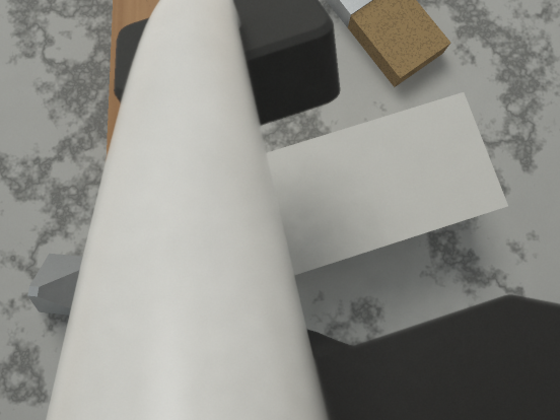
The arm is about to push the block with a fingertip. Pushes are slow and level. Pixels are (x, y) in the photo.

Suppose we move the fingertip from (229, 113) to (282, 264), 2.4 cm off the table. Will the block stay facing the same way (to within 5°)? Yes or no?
No

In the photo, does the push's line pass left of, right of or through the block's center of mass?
Left of it

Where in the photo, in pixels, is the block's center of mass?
(363, 190)
